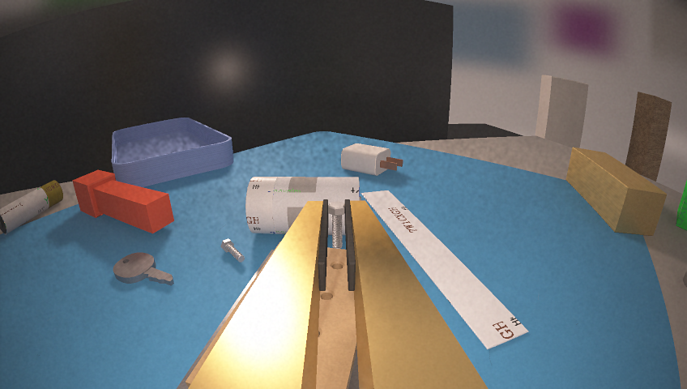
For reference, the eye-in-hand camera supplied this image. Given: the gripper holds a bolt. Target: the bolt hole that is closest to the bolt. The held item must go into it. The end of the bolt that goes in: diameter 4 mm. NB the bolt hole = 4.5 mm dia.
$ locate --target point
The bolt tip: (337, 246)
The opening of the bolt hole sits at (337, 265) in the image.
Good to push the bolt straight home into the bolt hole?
Yes. It's lined up and straight, so guide it straight in.
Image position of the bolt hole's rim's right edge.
(342, 265)
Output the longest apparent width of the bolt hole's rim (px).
11 px
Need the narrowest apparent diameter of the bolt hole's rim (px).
6 px
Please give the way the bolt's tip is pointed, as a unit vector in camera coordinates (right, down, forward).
[0.01, 0.92, 0.38]
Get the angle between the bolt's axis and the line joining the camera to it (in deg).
58°
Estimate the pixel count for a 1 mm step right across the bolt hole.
2.4
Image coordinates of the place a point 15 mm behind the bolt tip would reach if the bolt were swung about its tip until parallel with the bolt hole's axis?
(337, 213)
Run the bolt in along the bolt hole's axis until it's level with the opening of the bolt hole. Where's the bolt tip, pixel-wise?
(337, 265)
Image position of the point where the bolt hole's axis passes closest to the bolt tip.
(337, 246)
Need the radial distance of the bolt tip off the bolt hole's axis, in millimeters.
0.1 mm
